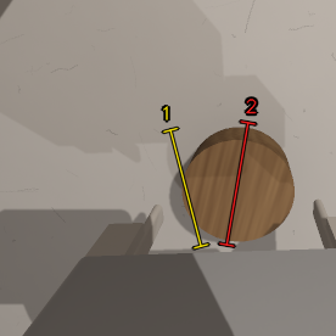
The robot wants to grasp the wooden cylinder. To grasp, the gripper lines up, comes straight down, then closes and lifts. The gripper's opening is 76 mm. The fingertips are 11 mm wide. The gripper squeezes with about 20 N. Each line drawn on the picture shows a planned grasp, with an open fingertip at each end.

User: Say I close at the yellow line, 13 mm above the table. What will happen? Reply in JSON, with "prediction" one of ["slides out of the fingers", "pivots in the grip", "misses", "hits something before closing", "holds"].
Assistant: {"prediction": "slides out of the fingers"}
